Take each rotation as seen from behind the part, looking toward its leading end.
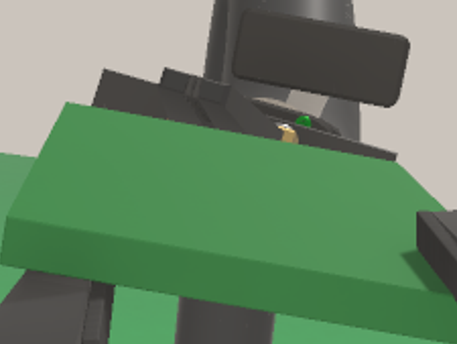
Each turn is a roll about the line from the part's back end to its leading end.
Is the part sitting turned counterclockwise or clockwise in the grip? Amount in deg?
clockwise, 15°

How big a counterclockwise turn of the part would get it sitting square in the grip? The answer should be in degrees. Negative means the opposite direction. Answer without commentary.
15
